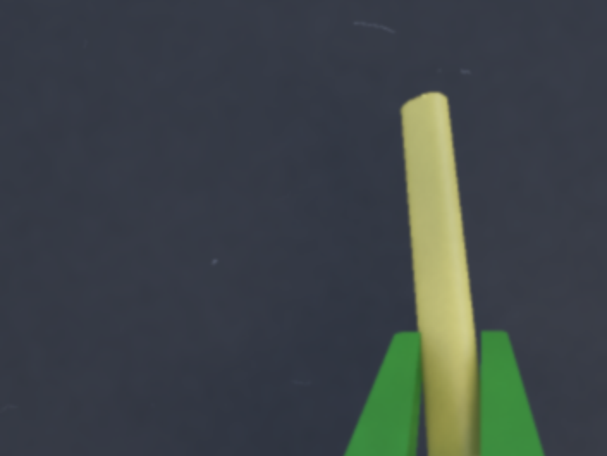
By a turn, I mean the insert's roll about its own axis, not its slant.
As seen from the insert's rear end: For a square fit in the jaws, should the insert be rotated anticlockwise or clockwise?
clockwise
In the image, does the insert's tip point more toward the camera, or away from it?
away
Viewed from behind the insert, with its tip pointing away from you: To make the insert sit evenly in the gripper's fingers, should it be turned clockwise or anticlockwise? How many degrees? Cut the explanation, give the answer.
29.5° clockwise
